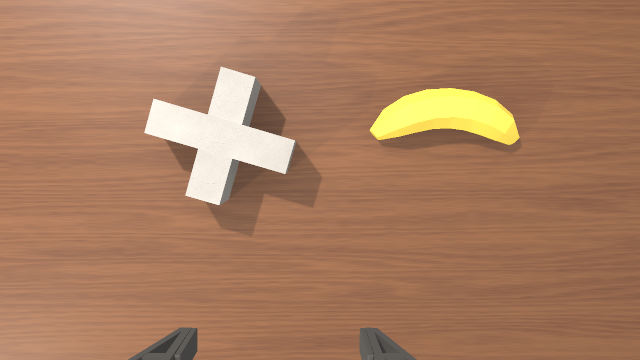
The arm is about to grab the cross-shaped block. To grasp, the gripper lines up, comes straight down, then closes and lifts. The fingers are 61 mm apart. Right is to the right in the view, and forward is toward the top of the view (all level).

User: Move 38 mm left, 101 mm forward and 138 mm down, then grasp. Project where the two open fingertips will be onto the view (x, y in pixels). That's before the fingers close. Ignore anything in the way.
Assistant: [189, 105] and [280, 106]

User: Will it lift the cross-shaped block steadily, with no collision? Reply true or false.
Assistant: false

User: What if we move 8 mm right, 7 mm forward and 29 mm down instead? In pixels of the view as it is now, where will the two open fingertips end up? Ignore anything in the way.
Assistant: [232, 295] and [370, 296]

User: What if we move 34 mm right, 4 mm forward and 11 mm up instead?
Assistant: [285, 341] and [457, 341]
